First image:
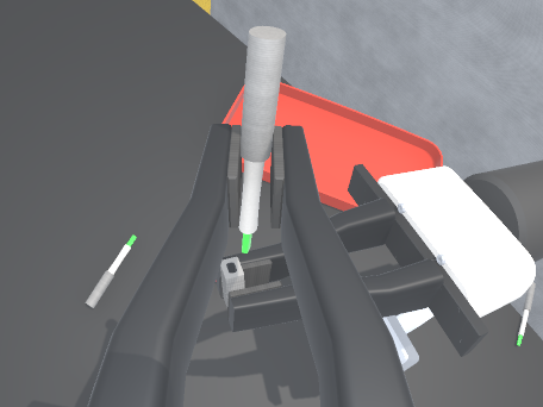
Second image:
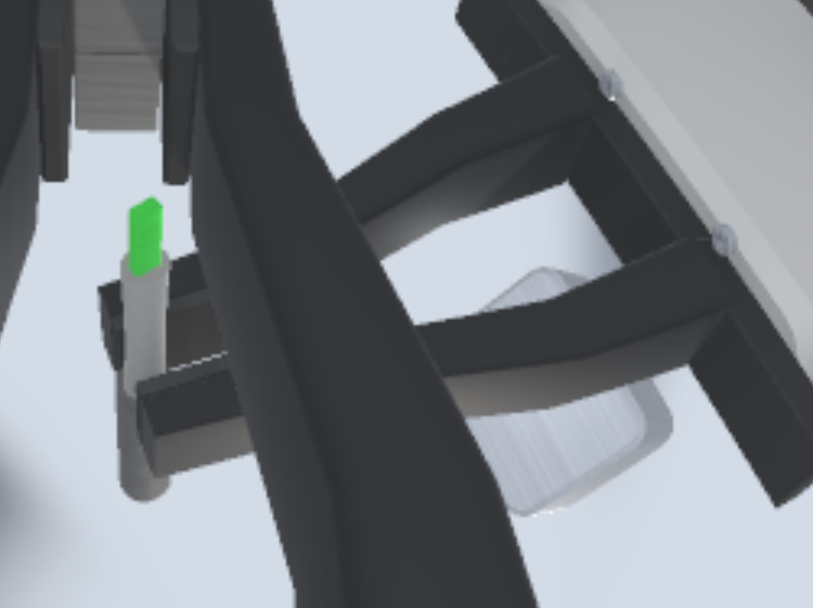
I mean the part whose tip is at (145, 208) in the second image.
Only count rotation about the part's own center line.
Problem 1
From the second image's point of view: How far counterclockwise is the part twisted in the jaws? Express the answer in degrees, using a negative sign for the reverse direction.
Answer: 18
